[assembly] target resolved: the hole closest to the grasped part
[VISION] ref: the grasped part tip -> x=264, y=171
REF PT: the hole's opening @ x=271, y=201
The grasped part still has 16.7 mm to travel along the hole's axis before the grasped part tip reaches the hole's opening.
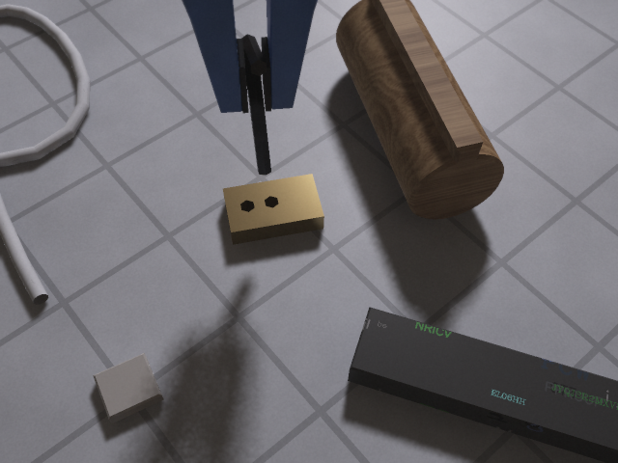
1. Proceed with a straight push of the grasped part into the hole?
Not yet. Tilt the grasped part's rear end 2° right and 18° to the near side, pivoting on its leading end. Shift the grasped part 1.7 mm right. Then slide it straight in.
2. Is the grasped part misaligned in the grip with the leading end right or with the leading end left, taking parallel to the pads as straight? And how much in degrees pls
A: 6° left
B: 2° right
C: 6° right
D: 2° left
B
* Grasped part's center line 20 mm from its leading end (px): x=258, y=119
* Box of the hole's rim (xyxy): [264, 196, 278, 207]
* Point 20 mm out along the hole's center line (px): x=269, y=166
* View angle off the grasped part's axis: 56°
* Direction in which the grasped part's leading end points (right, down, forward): [0.06, 0.77, 0.63]
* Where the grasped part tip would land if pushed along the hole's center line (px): x=266, y=201
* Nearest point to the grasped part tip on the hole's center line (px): x=269, y=172
